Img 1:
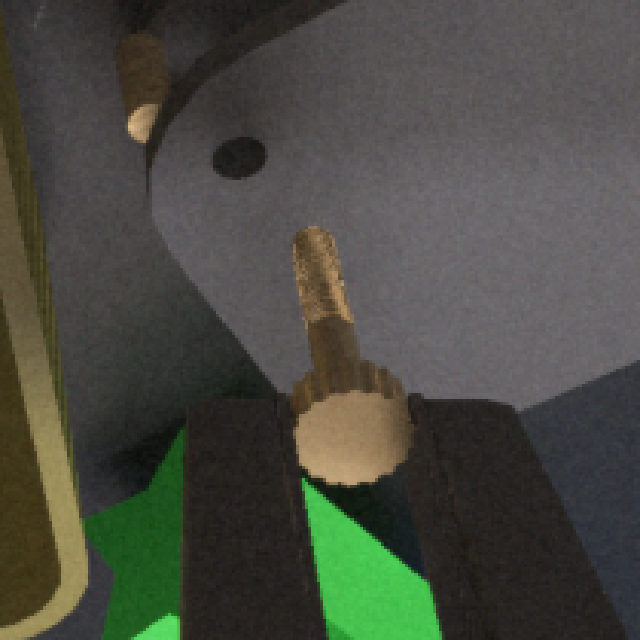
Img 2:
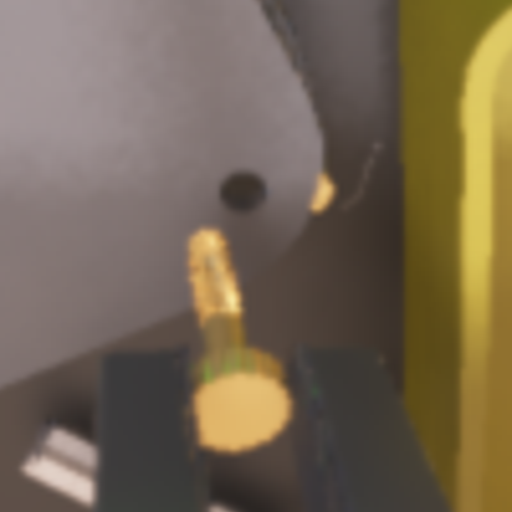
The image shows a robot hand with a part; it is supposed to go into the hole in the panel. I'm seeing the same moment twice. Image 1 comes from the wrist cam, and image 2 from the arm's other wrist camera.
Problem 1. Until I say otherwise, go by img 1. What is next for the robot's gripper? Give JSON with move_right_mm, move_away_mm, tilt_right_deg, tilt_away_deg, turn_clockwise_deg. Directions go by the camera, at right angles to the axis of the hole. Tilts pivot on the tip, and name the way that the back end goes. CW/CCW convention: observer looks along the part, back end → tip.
{"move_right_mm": -4.1, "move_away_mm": -1.2, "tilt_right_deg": 4, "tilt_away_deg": 8, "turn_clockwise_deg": 0}
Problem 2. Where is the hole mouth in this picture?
(239, 158)
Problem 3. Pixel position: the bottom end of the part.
(312, 243)
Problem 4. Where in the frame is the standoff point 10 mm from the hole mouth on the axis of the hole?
(260, 232)
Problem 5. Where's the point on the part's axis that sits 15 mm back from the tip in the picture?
(335, 356)
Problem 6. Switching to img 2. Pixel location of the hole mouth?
(243, 191)
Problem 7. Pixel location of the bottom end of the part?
(207, 246)
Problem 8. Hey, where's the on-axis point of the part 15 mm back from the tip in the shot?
(225, 343)
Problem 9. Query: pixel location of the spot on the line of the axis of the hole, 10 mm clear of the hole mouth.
(248, 239)
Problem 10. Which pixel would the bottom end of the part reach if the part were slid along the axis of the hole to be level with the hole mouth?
(204, 190)
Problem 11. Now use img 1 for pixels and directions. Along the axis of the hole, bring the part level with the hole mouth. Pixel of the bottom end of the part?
(284, 155)
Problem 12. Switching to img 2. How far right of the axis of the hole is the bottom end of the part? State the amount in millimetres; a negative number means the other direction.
-4.2
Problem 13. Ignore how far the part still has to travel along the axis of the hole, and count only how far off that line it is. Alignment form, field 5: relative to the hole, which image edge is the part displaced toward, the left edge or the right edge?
Left edge
